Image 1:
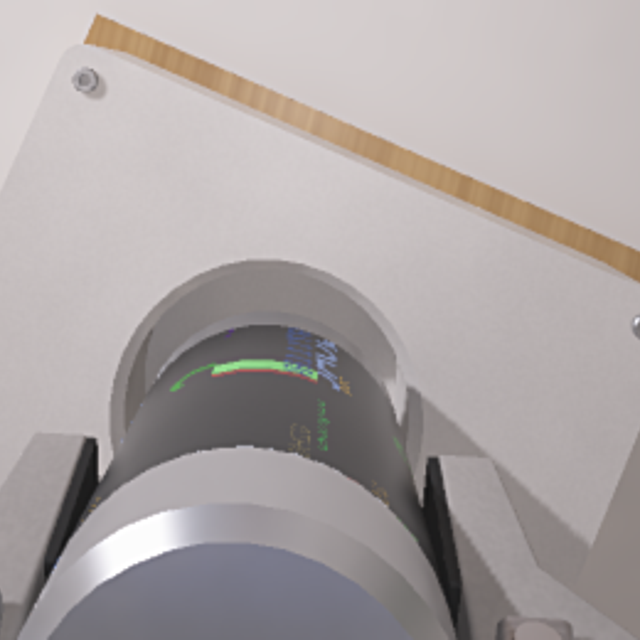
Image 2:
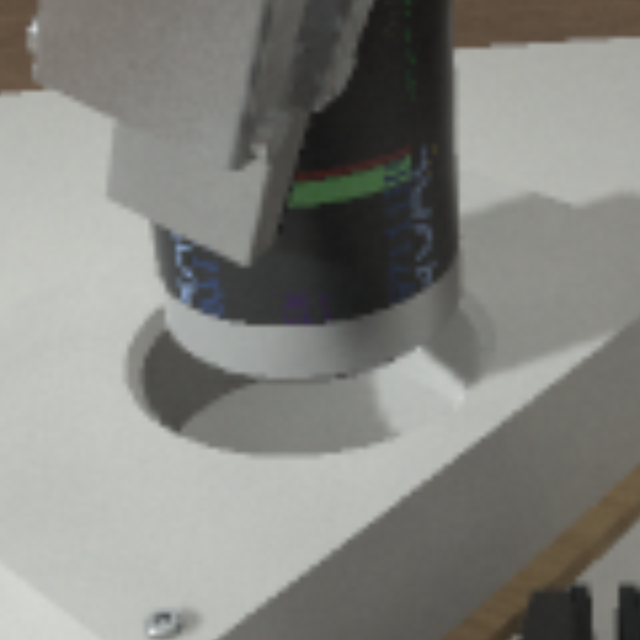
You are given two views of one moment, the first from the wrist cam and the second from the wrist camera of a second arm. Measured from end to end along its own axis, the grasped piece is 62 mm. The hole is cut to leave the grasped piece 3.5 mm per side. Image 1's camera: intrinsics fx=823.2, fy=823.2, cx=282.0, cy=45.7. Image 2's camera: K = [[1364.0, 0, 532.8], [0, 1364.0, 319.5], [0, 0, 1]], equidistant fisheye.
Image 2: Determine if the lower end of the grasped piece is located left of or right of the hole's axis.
right
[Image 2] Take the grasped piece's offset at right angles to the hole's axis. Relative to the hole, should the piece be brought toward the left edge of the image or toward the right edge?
It should be brought toward the left edge.
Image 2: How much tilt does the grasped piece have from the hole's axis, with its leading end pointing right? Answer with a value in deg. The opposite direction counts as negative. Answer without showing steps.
0
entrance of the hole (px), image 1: (265, 418)
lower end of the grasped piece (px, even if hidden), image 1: (269, 438)
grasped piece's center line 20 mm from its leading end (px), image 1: (261, 503)
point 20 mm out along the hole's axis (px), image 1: (258, 477)
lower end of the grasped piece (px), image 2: (313, 306)
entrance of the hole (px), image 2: (309, 343)
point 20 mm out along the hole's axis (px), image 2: (296, 210)
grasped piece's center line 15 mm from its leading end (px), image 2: (303, 206)
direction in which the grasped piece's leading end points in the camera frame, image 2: [0.00, 0.85, 0.53]
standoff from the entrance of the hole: 5.3 mm
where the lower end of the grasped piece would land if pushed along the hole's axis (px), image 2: (317, 340)
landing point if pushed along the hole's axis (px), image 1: (270, 423)
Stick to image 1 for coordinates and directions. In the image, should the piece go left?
Yes
